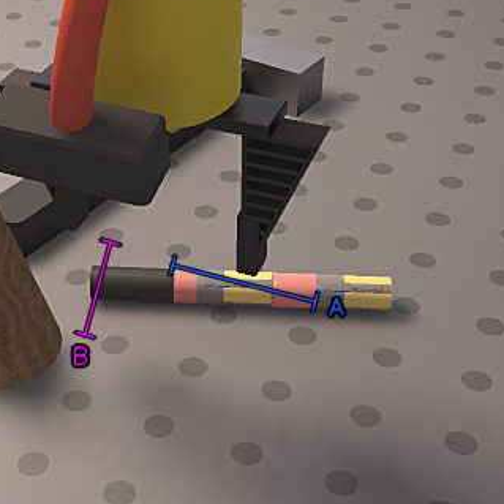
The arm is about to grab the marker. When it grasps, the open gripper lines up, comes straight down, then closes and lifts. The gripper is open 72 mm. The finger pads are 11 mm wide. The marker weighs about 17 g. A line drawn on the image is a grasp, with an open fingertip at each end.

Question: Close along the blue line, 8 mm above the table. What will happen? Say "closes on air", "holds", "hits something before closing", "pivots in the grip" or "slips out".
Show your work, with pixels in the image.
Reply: Open fingertips: (172, 265) and (315, 301)
Way in: a finger hits the marker at (322, 281).
Answer: hits something before closing
